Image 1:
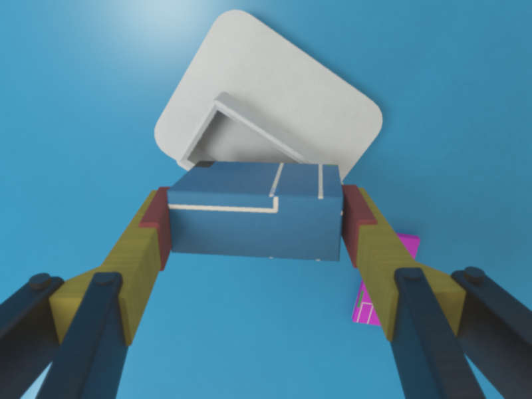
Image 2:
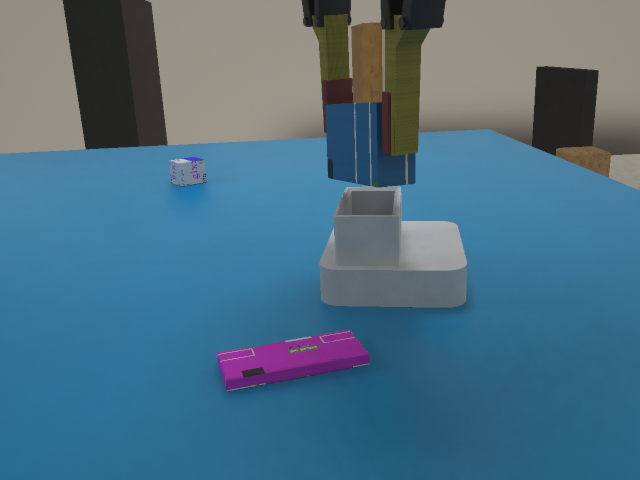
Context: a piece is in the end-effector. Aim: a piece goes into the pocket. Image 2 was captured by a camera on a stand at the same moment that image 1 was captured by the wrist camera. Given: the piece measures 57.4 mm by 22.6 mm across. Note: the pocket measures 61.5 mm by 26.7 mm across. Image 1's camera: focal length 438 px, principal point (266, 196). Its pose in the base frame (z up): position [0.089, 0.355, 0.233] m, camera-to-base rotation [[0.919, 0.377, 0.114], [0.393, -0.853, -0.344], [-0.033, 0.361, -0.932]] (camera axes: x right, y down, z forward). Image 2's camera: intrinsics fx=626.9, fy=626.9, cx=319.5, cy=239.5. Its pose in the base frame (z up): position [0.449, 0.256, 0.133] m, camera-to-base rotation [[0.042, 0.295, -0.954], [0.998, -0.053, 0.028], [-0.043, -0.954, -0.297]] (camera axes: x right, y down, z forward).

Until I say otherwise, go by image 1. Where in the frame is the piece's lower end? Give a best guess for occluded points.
(267, 188)

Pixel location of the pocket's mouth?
(260, 174)

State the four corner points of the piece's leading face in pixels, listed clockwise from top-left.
(201, 161), (336, 165), (334, 214), (203, 209)

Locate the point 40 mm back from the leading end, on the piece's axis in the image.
(254, 224)

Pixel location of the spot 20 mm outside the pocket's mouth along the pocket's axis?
(258, 189)

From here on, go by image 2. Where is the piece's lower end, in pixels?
(369, 181)

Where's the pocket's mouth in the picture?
(369, 199)

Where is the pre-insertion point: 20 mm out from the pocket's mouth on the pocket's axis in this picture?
(369, 164)

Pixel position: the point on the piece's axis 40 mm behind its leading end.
(367, 107)

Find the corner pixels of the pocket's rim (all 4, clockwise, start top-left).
(351, 188), (394, 187), (392, 213), (340, 214)

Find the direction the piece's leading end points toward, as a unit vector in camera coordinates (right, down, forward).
[0.04, 0.98, 0.21]

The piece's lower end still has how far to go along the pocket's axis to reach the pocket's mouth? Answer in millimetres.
11.7 mm

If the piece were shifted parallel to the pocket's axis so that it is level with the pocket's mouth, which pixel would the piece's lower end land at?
(369, 201)

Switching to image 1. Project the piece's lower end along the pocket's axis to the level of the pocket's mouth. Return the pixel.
(268, 179)

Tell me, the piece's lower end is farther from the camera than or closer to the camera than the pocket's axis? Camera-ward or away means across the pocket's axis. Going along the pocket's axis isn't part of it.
farther

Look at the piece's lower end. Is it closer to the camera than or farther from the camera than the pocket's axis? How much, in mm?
farther, 2.0 mm

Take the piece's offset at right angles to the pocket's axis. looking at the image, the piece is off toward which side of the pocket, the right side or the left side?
the right side

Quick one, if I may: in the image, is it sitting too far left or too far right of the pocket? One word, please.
right

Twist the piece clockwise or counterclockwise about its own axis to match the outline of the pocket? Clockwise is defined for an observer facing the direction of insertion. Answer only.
clockwise

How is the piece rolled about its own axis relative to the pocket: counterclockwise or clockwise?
counterclockwise

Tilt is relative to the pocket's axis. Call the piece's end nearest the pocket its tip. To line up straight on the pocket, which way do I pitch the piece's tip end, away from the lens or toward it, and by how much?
Toward the lens, 2°

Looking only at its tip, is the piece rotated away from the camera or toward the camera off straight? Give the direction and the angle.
Away from the camera, 2°

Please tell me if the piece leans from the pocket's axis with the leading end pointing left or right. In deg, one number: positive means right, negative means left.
5

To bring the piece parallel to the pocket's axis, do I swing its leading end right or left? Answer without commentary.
left

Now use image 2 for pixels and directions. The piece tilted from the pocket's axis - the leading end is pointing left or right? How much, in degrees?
0 degrees
